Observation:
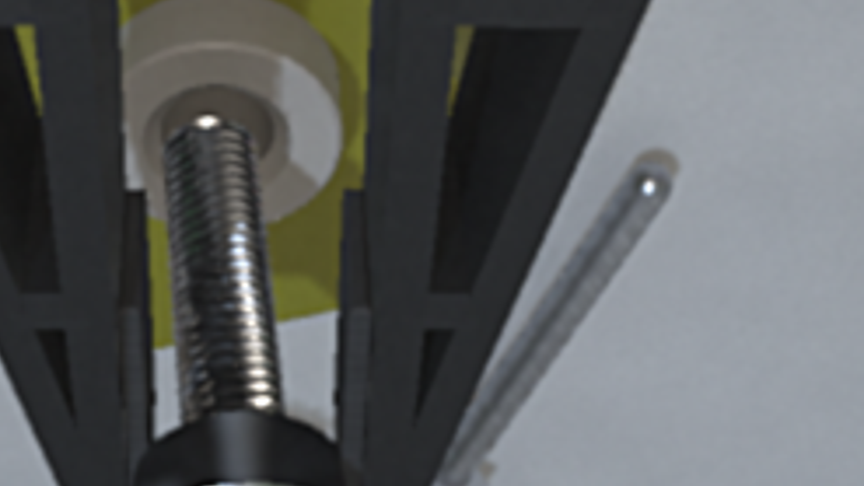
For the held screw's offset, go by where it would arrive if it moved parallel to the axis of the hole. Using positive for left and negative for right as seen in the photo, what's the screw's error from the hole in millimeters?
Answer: +1 mm
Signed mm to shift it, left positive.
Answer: -1 mm
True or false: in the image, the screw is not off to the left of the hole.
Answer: False
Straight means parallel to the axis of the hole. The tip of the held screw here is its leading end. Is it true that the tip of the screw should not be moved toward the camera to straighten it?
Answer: Yes
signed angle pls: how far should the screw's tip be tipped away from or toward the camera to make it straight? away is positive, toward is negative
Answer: +6°
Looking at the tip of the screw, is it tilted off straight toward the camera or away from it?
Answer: Toward
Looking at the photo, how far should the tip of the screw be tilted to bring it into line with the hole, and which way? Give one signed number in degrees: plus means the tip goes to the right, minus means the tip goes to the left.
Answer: 4°
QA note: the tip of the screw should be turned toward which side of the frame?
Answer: Right
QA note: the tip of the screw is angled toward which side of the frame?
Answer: Left
